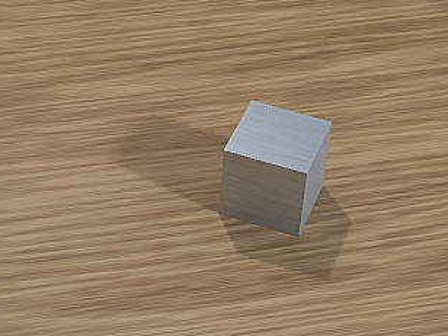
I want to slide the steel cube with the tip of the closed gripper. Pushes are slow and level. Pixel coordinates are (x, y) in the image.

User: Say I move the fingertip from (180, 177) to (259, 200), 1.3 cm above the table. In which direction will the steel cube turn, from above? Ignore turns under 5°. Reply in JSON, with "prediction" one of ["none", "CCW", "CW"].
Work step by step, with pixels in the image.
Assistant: In the image, it goes mostly right.
The center of mass is at (274, 168). Projected to the push's height, it's at (273, 176).
The push's line passes below the center of mass.
Pushing right, below the center of mass, turns it counterclockwise.
Answer: {"prediction": "CCW"}
